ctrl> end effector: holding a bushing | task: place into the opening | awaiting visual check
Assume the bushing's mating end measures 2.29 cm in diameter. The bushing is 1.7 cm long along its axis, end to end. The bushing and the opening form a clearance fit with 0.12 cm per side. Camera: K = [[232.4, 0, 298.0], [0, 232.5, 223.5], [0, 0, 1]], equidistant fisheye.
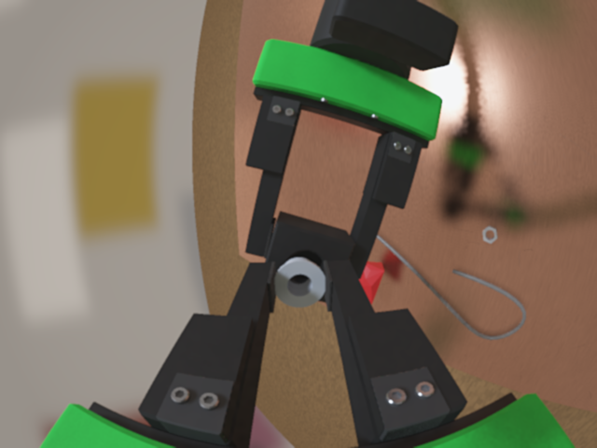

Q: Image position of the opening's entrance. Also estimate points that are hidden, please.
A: [305, 268]
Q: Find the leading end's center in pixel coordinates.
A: [298, 273]
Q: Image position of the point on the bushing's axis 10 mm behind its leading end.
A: [299, 280]
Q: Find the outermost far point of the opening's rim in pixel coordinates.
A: [306, 284]
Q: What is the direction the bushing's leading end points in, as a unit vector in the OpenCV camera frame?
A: [-0.03, -0.21, 0.98]
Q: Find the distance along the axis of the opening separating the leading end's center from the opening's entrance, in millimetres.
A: 7.8
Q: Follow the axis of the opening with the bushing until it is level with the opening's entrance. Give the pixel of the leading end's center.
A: [298, 268]
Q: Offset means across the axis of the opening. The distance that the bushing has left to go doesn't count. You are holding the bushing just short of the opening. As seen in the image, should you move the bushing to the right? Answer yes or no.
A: Yes
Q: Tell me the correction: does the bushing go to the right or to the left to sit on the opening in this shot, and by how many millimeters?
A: To the right, 4.5 millimeters
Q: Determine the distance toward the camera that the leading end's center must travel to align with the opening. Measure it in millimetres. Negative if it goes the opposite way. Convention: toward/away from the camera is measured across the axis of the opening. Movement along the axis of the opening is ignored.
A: -0.5
